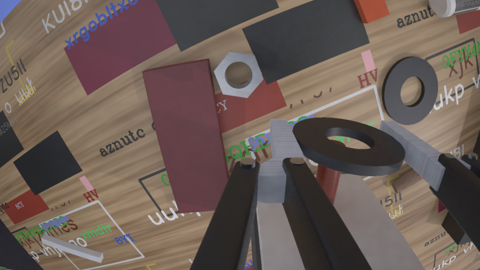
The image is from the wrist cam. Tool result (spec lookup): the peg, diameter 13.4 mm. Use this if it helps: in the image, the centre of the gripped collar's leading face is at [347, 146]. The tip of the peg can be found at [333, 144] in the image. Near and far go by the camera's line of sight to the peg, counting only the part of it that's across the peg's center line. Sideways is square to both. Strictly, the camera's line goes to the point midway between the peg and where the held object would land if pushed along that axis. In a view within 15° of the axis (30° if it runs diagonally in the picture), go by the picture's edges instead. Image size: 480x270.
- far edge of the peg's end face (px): [334, 140]
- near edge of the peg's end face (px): [332, 149]
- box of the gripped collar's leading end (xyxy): [291, 125, 402, 176]
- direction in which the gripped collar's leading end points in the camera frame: [-0.06, 0.92, 0.39]
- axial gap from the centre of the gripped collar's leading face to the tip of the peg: 8.4 mm
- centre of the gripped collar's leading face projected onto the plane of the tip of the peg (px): [344, 163]
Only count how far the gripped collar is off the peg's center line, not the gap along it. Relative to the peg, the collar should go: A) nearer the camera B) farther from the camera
B
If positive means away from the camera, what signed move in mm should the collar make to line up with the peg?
+19.8 mm
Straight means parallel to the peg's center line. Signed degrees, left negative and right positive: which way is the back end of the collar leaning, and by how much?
+3.1°
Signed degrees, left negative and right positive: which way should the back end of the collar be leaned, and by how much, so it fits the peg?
-3.1°
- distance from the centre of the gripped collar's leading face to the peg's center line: 21.1 mm
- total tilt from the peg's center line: 3.1 degrees
